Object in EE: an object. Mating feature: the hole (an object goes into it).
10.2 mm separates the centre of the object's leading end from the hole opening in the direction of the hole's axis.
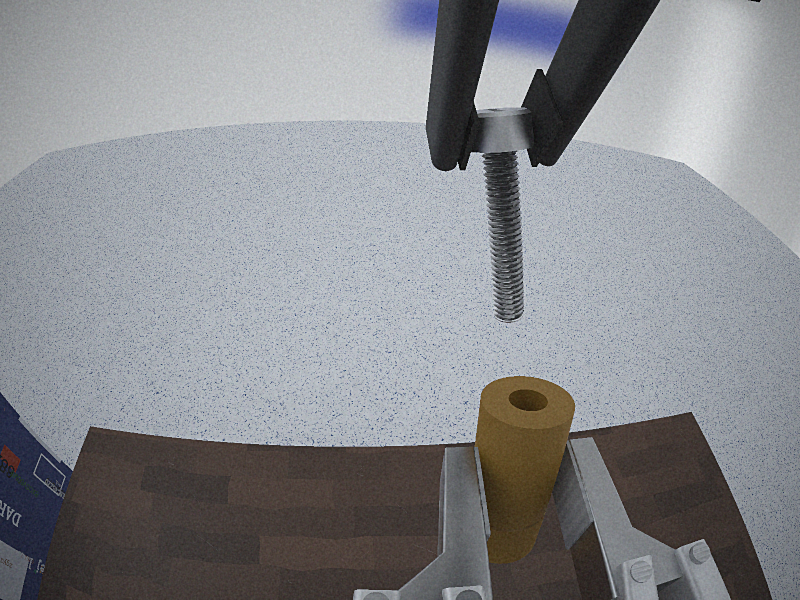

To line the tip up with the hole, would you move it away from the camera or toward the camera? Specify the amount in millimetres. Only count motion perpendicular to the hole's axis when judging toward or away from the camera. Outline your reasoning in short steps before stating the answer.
Tip at (508, 315), hole at (528, 399)
Gap along the axis ≈ 10.2 mm
Pushed straight in, it lands at (504, 350)
Its miss has a component of 45.3 px away from the camera
Scale that way ≈ 1.99 px/mm
Offset = 45.3 / 1.99 = 22.8 mm
So: toward, 22.8 mm

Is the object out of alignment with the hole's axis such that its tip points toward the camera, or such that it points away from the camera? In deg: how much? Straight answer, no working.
away, 12°

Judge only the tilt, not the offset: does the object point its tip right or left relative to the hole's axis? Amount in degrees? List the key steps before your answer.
Tip at (508, 315)
50 mm back along its center line: (495, 111)
If it were straight, that would be at (519, 113)
The difference has a component of 21.2 px left
At about 4.48 px/mm, that's 21.2 / 4.48 = 4.7 mm
Its back end leans asin(4.7 / 50) = 5° that way, so its tip points right
So: right, 5°
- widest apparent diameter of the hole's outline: 40 px
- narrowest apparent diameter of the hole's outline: 21 px
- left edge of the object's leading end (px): (494, 314)
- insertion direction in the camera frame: [0.00, 0.94, 0.33]
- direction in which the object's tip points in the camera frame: [0.16, 0.86, 0.48]
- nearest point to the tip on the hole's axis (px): (535, 357)
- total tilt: 13°
